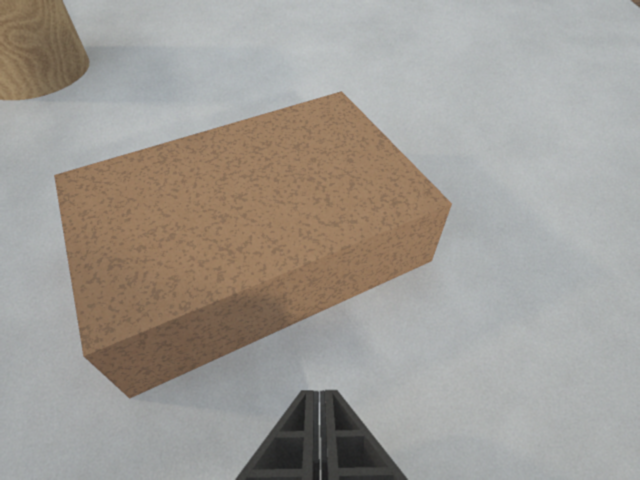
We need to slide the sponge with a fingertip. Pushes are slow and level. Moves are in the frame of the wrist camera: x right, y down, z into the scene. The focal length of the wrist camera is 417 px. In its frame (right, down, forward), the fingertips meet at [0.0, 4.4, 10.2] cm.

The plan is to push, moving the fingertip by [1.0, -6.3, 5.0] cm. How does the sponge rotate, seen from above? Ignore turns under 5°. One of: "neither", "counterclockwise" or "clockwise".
counterclockwise
